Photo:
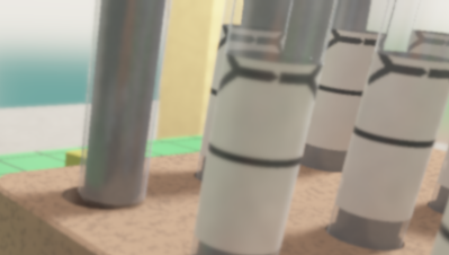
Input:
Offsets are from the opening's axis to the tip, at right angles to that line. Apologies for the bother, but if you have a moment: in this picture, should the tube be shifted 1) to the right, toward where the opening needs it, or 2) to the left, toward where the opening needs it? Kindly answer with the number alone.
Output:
2

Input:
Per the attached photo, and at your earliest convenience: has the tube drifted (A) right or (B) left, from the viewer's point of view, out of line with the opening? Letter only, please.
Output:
A
